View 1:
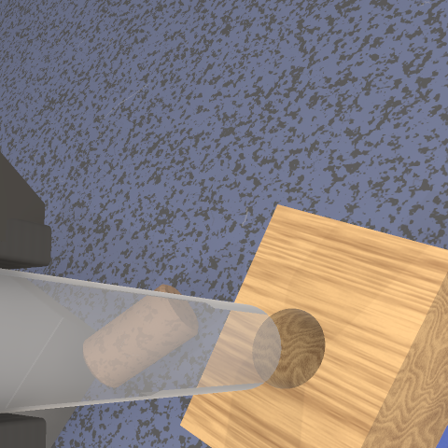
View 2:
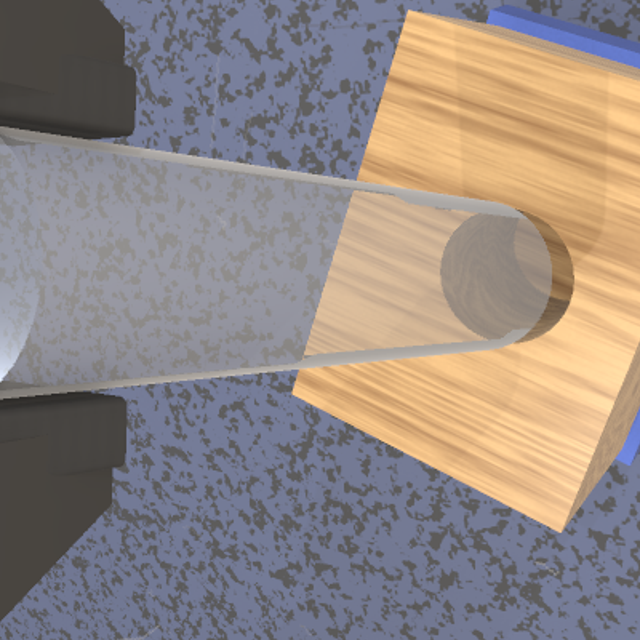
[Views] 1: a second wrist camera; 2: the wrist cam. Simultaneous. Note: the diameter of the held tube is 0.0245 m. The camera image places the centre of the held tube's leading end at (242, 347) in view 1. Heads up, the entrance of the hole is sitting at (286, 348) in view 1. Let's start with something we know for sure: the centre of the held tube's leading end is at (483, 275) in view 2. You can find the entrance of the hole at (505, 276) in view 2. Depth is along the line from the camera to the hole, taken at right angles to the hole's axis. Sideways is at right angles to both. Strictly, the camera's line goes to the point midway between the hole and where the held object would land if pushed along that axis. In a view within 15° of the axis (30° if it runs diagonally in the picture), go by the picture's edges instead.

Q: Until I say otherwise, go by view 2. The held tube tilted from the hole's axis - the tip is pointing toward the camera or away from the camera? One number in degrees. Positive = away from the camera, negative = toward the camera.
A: -3

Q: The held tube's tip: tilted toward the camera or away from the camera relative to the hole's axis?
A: toward

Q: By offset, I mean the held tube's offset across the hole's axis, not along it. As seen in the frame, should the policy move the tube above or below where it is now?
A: Below

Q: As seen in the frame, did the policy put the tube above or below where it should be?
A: Above

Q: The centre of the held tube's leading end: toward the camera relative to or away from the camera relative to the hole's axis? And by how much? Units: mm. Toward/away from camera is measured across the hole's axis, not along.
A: toward, 4 mm

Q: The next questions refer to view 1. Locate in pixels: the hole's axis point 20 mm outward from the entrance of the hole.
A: (250, 336)

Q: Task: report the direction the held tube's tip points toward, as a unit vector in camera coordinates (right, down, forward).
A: [0.61, 0.03, 0.79]

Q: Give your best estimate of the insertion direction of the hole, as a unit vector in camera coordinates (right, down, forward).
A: [0.70, 0.19, 0.69]

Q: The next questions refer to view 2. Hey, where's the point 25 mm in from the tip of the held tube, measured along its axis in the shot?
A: (406, 273)

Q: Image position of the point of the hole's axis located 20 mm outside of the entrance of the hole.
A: (467, 294)

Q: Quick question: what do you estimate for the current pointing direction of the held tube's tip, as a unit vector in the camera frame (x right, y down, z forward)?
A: [0.61, 0.03, 0.79]

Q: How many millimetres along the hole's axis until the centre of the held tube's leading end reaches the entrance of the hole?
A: 19 mm

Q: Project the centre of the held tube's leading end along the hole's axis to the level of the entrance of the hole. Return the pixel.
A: (518, 259)

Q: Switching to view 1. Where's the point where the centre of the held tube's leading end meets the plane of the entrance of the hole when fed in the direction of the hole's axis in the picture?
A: (278, 358)
